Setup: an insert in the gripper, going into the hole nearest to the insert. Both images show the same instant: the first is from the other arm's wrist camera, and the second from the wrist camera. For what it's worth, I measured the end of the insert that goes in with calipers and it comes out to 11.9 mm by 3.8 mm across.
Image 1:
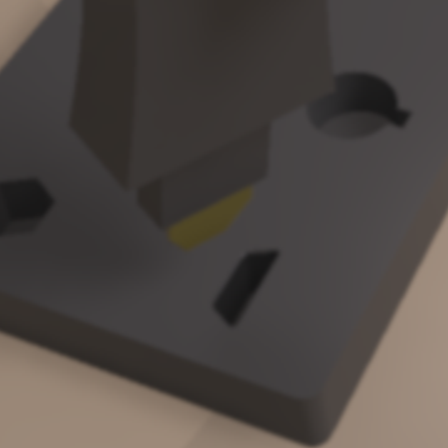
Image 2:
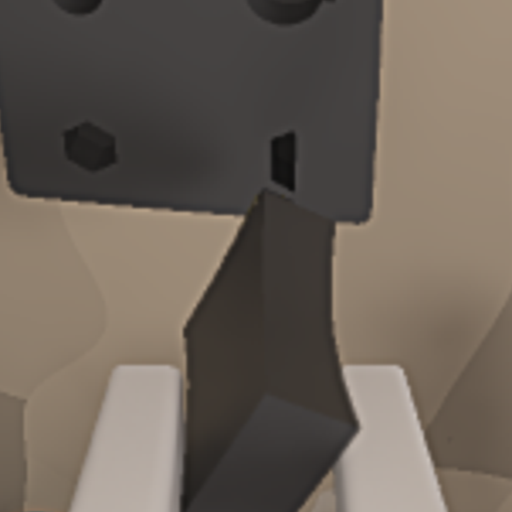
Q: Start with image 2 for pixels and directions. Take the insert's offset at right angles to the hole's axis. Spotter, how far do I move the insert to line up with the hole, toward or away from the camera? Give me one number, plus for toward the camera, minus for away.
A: +2 mm
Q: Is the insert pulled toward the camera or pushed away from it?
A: pushed
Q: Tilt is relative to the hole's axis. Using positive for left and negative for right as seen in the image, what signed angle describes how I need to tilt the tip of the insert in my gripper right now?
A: -6.5°
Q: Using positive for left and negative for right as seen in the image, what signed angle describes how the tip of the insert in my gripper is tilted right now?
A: 6.5°
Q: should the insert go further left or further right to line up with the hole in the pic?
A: further right
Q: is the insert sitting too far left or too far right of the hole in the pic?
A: too far left
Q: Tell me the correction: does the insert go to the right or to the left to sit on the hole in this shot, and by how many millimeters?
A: To the right, 3 millimeters
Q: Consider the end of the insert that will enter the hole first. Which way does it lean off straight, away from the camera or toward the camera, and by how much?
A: Away from the camera, 7.0°
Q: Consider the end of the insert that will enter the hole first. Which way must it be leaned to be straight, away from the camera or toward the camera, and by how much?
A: Toward the camera, 7.0°
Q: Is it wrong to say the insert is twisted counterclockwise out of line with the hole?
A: Yes
